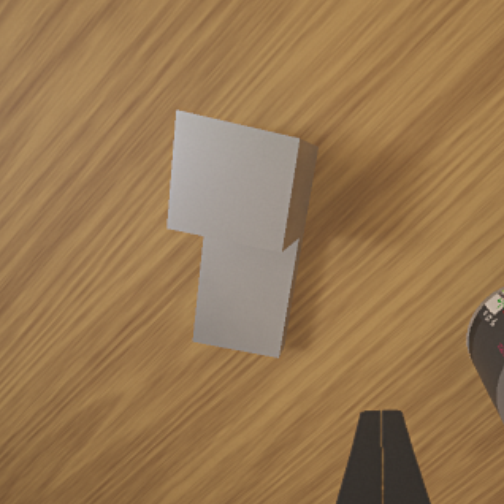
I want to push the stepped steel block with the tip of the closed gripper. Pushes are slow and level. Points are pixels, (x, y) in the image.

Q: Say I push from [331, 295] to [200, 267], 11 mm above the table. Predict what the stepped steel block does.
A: It slides, and turns clockwise by about 45° (seen from above).
